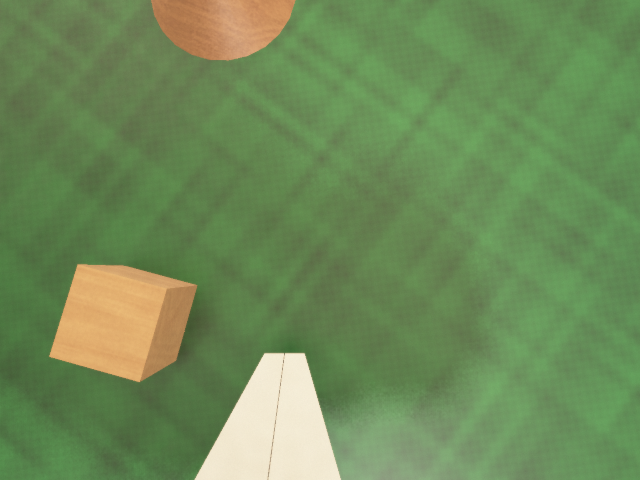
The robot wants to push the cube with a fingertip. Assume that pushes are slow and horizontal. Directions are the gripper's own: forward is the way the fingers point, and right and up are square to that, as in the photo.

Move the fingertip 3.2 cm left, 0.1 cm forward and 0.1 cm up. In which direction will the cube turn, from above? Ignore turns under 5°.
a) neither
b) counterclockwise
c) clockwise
c
